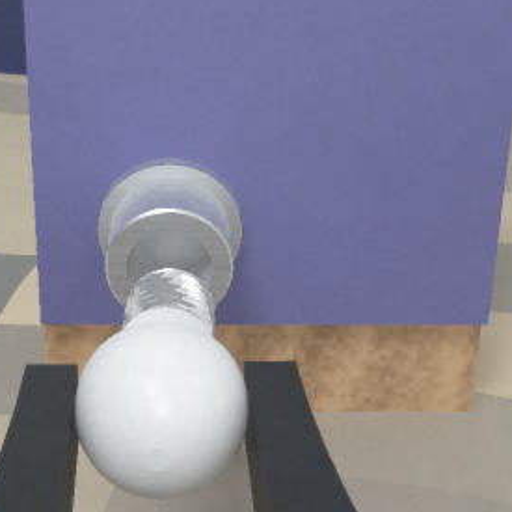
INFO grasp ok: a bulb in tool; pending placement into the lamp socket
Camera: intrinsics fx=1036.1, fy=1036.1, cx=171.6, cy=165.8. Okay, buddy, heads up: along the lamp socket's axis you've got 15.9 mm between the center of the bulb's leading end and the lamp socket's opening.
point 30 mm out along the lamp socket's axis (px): (166, 379)
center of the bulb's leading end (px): (170, 306)
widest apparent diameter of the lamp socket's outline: 86 px
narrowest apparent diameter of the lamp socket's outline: 77 px
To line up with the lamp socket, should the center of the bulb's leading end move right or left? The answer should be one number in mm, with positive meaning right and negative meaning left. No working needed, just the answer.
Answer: -0.3
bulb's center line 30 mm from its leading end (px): (159, 436)
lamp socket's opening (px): (169, 268)
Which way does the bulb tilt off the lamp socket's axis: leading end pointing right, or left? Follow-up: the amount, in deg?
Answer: right, 2 degrees
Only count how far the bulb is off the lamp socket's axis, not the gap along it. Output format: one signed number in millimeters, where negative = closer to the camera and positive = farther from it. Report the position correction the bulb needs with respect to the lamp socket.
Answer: 2.4
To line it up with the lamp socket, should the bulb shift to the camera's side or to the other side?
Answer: the other side
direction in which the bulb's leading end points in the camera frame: [0.04, -0.33, 0.94]
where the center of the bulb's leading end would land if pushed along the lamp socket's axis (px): (171, 254)
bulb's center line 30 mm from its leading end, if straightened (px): (168, 442)
